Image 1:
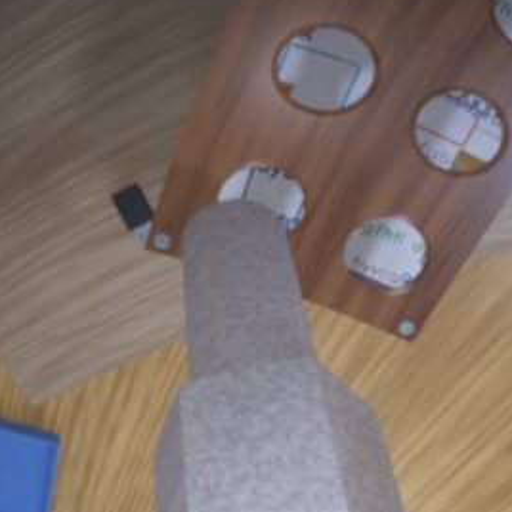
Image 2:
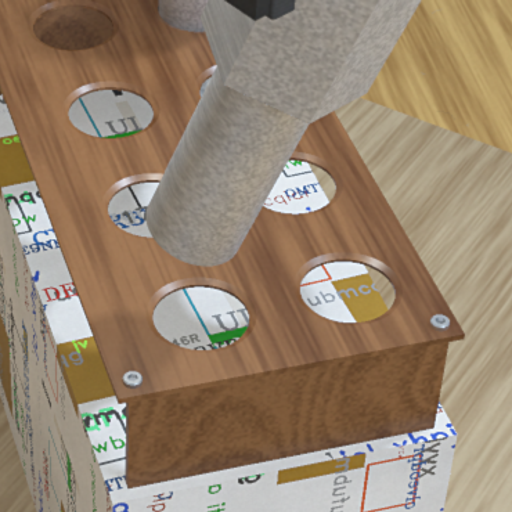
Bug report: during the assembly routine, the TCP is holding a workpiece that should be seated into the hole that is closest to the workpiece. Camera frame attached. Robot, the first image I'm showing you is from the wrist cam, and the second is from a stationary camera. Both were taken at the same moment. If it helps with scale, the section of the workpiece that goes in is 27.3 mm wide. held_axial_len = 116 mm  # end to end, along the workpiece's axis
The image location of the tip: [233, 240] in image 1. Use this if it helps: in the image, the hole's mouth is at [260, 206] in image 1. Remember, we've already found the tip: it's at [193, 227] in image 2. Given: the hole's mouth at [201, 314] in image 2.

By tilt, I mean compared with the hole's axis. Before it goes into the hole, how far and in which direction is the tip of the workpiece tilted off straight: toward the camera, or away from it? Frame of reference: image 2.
7° away from the camera
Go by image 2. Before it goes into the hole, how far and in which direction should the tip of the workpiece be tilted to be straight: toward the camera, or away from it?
7° toward the camera
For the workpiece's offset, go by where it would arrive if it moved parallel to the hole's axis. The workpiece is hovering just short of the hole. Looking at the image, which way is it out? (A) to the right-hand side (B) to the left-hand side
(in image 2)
B
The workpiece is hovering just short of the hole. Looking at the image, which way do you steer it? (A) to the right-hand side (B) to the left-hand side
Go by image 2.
A
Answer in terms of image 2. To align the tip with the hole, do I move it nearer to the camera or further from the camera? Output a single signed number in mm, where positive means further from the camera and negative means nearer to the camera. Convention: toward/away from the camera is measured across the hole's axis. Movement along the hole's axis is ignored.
4
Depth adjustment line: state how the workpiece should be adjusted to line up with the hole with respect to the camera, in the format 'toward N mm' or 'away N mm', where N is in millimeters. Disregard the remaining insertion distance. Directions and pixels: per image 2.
away 4 mm
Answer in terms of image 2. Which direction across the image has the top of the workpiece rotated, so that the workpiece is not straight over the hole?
Right
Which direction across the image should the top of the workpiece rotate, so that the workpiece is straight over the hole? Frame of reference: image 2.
Left
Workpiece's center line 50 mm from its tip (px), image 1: [253, 372]
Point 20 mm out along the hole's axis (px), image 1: [256, 222]
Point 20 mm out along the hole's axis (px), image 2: [203, 261]
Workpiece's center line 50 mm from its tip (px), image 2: [260, 100]
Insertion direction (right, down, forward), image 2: [-0.01, 0.73, 0.68]
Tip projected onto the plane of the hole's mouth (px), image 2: [189, 322]
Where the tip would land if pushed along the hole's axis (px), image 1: [245, 208]
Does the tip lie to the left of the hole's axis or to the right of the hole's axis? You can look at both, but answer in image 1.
Left
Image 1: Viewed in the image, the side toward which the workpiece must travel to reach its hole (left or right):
Right
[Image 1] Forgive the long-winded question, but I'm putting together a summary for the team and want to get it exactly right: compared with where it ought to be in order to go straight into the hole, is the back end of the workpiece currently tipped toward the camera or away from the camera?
Away
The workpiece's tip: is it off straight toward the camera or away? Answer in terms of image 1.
Toward, by 14°.
